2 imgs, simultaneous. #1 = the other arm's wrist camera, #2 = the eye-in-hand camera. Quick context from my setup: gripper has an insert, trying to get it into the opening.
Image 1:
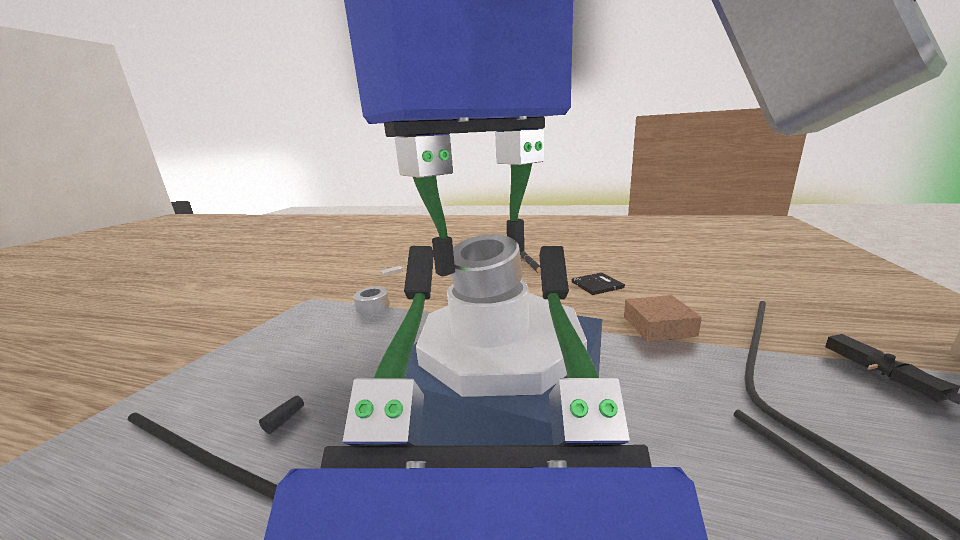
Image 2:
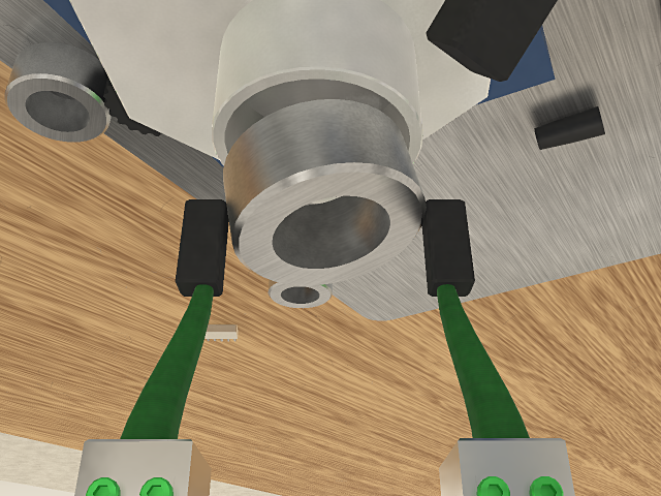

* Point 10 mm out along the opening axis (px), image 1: (486, 271)
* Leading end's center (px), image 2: (315, 169)
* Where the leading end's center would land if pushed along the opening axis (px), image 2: (315, 144)
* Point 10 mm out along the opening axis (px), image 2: (317, 182)
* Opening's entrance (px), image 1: (487, 288)
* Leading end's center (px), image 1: (487, 277)
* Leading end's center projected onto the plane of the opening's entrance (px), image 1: (488, 288)
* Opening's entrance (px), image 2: (317, 145)

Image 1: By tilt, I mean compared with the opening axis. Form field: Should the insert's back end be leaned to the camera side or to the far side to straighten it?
The back end should be leaned 10.1° to the far side.

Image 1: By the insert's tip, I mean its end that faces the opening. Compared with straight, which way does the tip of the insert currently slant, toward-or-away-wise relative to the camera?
Away from the camera
